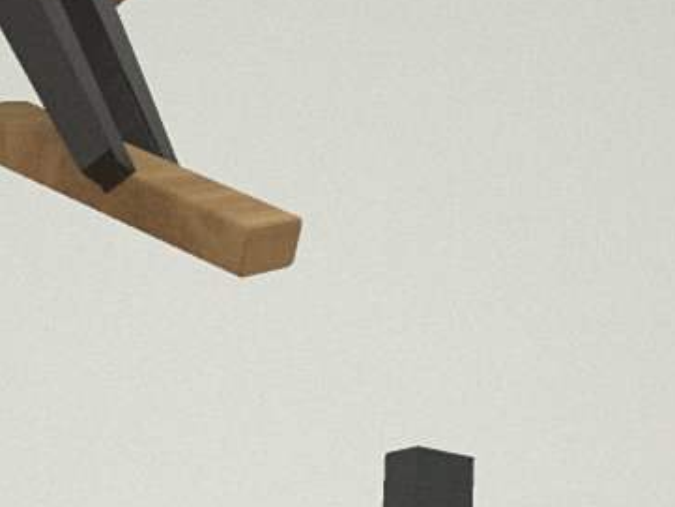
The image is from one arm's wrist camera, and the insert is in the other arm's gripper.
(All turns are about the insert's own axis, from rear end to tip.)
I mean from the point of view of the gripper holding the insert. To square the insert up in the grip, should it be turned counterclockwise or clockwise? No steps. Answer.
Counterclockwise
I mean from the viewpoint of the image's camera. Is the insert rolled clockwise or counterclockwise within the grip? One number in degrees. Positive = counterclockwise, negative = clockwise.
29
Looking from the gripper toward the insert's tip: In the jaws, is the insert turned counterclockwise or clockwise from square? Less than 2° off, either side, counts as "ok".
Clockwise
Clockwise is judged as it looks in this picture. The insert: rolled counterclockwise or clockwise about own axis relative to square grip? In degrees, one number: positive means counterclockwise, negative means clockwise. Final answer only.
29
